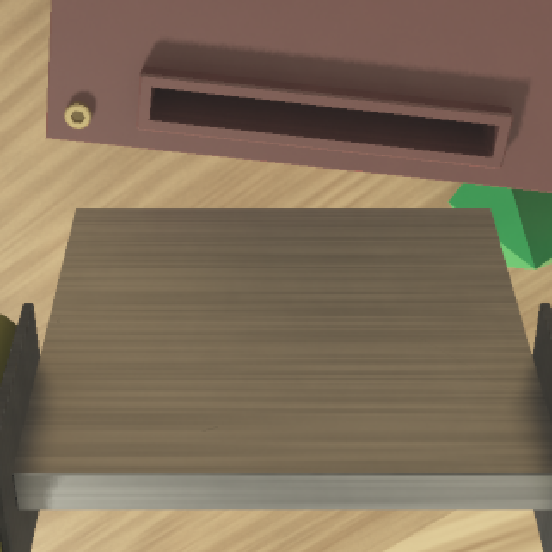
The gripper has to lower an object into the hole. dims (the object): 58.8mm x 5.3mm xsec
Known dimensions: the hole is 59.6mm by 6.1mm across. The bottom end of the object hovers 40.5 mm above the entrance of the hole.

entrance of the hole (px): (324, 122)
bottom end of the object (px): (283, 223)
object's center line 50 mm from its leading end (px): (287, 456)
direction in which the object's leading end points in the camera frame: [0.00, -0.55, 0.84]
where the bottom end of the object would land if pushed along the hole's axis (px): (280, 106)
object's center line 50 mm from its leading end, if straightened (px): (287, 445)
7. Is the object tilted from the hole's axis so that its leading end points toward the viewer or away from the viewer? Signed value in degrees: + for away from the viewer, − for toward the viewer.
-2
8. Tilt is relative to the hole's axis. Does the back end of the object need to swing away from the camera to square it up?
No
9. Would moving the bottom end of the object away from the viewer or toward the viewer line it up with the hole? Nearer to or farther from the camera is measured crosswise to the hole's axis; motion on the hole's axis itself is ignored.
away
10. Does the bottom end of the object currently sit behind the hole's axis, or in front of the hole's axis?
in front
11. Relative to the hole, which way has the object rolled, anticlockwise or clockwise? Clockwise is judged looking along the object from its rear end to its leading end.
anticlockwise
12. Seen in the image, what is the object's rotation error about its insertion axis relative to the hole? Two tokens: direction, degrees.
anticlockwise 7
